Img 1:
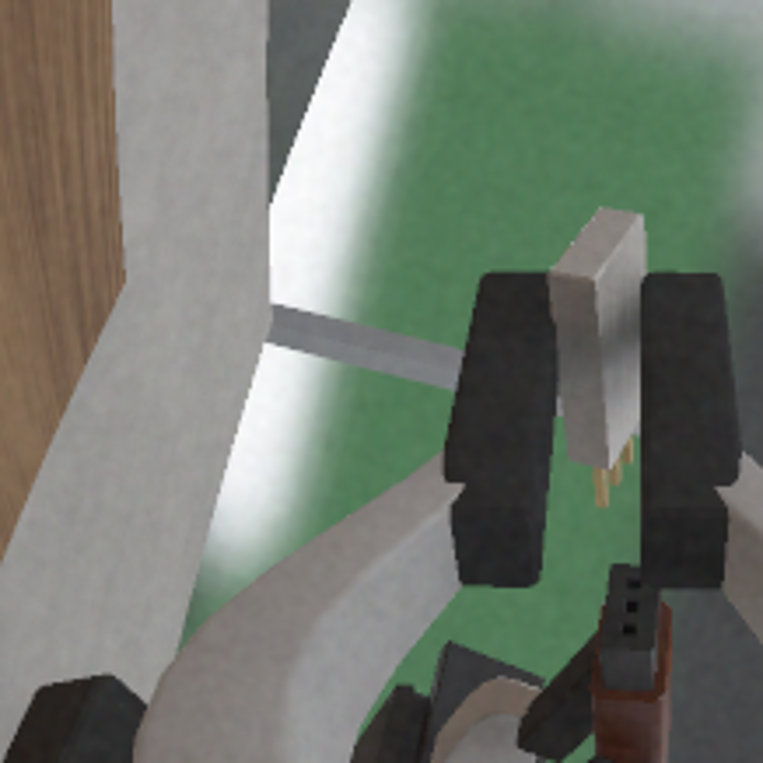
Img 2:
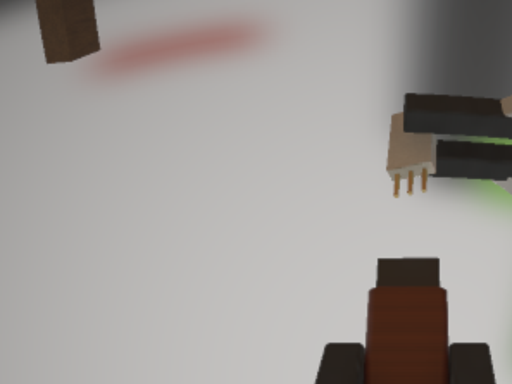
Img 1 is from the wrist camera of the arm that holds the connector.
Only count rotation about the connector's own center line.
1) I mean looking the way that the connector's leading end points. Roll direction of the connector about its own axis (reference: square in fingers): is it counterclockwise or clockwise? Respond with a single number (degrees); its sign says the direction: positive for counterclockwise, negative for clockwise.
-21
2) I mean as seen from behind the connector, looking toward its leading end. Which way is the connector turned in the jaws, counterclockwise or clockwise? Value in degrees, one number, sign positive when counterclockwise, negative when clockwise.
-21
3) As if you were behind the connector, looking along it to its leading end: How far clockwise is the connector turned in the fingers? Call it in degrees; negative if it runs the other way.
21
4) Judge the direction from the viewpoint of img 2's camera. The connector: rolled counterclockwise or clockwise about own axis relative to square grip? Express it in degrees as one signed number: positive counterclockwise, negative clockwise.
21
